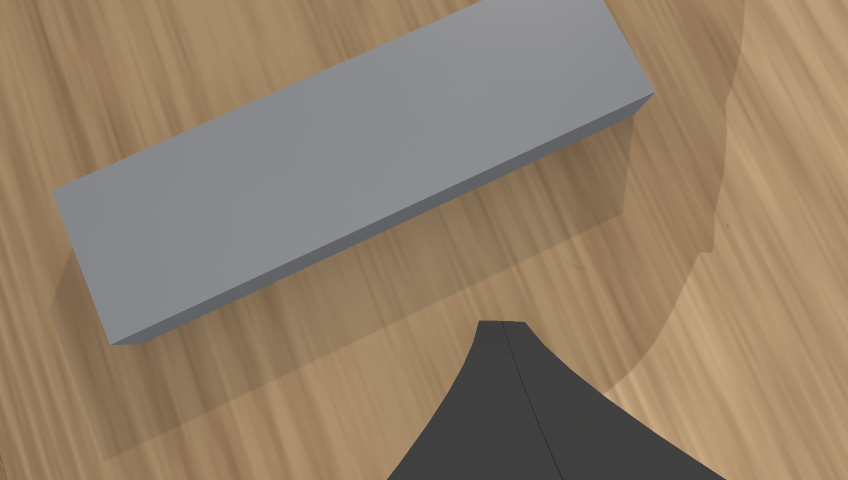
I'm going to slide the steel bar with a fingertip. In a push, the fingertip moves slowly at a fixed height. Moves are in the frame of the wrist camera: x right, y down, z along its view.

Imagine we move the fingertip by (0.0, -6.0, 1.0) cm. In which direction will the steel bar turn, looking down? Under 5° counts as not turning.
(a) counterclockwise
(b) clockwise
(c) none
a

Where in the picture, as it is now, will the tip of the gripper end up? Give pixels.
(494, 99)

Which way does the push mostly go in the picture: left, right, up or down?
up
